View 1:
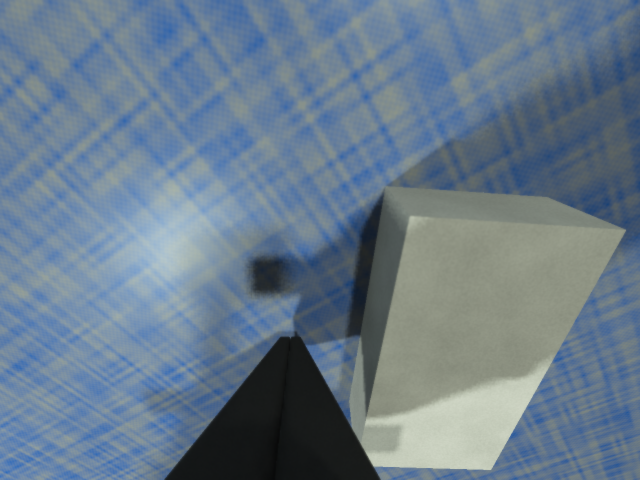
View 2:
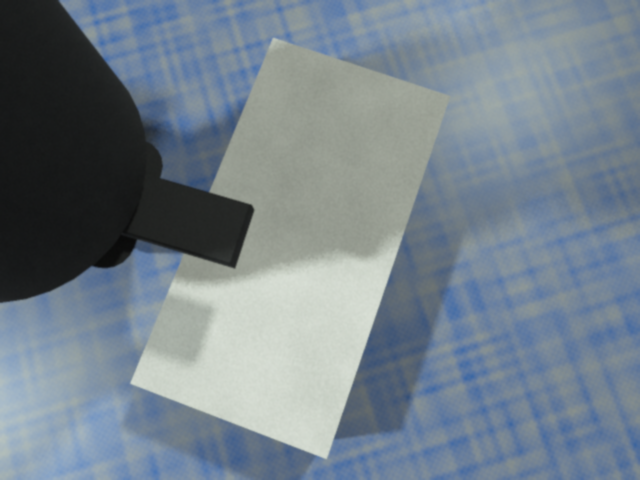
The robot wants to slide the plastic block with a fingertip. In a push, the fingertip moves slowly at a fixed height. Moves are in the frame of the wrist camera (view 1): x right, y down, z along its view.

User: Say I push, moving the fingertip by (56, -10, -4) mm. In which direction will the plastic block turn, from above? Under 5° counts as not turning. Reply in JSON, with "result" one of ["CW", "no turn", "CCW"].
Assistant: {"result": "no turn"}

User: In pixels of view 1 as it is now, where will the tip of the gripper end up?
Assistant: (423, 330)

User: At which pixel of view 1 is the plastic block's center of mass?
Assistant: (443, 342)
